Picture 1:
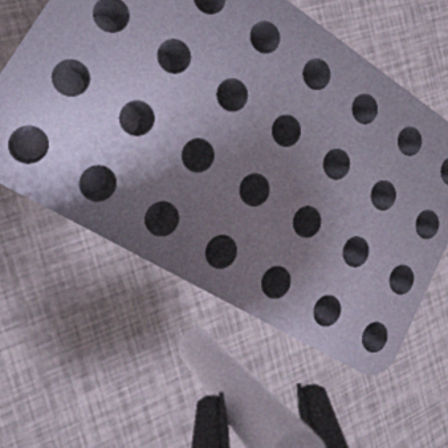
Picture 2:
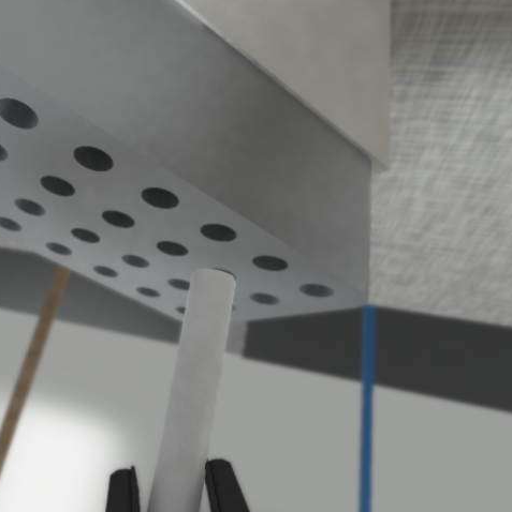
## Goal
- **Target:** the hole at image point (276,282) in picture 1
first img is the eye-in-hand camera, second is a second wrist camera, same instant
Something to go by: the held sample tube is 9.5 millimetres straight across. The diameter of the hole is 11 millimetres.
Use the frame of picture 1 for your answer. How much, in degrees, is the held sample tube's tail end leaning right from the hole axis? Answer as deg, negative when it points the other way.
-1.4

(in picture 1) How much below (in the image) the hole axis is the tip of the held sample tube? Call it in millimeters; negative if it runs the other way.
5.7

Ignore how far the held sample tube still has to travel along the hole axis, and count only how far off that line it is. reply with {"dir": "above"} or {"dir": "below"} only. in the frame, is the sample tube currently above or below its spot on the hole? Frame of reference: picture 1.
{"dir": "below"}

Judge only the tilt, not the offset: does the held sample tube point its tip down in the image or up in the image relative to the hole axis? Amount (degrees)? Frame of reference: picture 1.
Down, 6.2 degrees
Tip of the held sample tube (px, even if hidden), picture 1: [195, 346]
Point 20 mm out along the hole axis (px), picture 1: [306, 302]
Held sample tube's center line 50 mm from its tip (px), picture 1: [276, 438]
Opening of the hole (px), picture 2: [93, 159]
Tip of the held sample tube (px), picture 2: [214, 275]
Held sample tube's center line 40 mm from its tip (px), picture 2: [179, 473]
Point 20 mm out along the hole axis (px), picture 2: [70, 224]
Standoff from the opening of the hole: 25.7 mm
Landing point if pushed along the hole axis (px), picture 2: [231, 180]
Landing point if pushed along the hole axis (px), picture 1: [171, 311]
